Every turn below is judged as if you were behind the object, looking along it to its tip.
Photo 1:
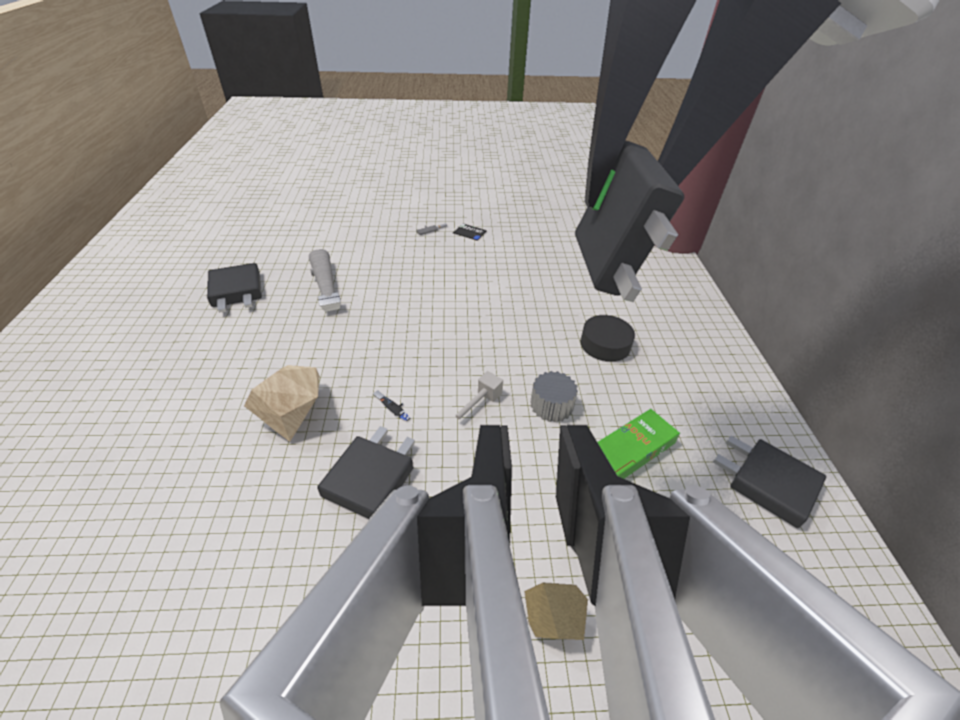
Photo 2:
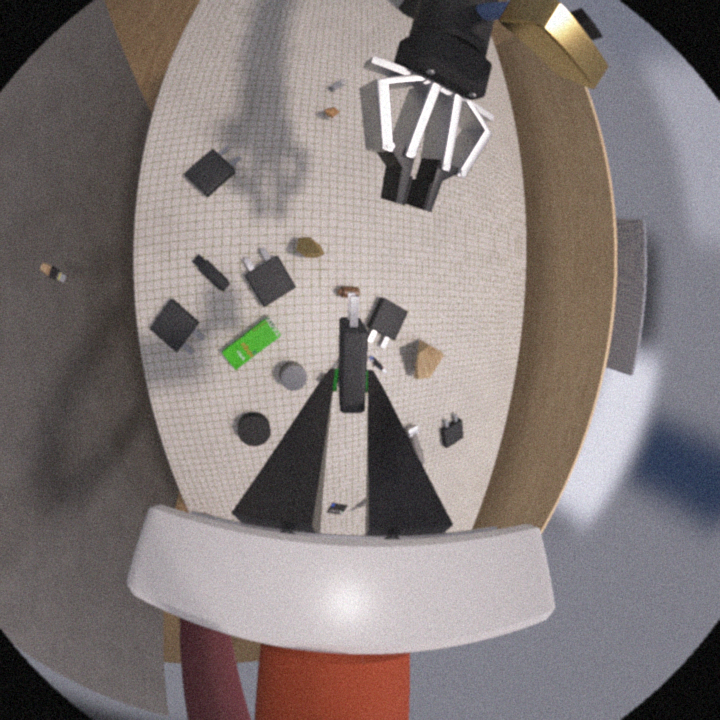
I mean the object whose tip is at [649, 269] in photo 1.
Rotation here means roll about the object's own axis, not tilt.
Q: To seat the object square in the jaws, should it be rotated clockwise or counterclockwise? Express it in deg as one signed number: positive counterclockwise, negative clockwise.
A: 5.7
